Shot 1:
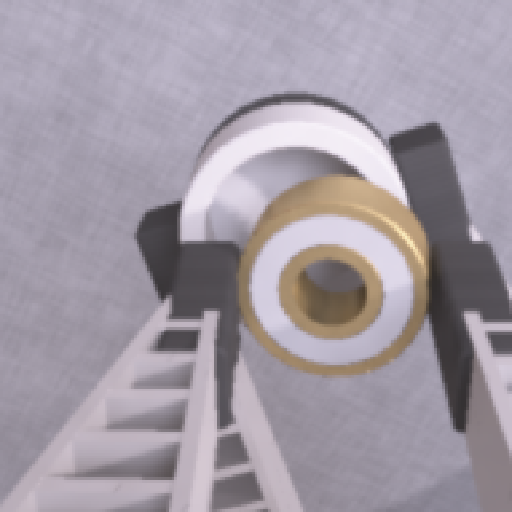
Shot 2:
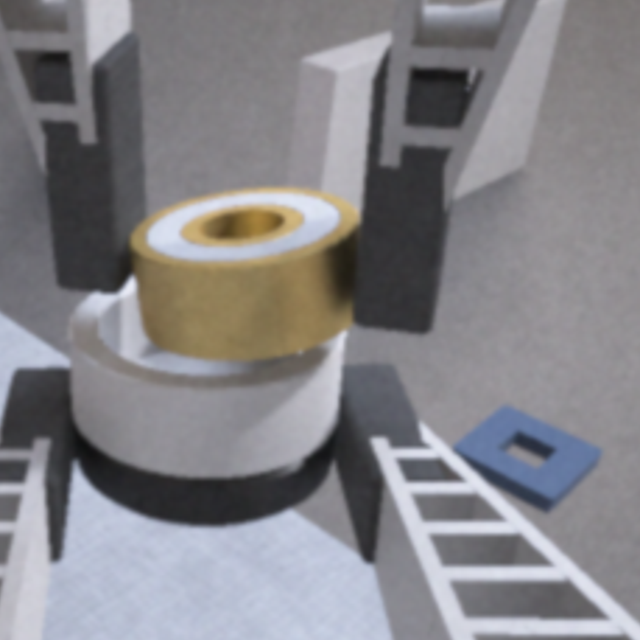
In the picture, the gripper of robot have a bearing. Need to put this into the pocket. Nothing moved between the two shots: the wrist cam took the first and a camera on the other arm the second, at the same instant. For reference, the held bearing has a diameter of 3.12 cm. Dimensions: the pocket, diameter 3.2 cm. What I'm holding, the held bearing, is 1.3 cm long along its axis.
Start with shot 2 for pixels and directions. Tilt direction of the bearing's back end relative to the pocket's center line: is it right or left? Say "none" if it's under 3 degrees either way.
Left
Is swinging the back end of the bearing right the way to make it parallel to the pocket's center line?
Yes
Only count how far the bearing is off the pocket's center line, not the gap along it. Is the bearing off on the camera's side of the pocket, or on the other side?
the camera's side
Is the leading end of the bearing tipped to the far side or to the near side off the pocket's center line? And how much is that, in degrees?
Near side, 1.5 degrees
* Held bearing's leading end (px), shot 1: [337, 261]
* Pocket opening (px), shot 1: [294, 235]
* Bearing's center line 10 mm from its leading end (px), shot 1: [332, 285]
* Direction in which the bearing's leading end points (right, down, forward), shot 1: [0.19, -0.37, 0.91]
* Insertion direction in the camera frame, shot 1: [0.06, -0.37, 0.93]
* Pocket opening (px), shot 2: [204, 321]
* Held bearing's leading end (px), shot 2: [249, 310]
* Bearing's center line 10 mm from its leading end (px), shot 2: [243, 244]
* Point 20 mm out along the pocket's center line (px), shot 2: [207, 192]
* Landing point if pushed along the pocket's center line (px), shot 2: [248, 337]
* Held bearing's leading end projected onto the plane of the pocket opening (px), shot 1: [336, 252]
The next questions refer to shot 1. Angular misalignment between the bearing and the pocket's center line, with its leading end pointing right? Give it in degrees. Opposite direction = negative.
7.5
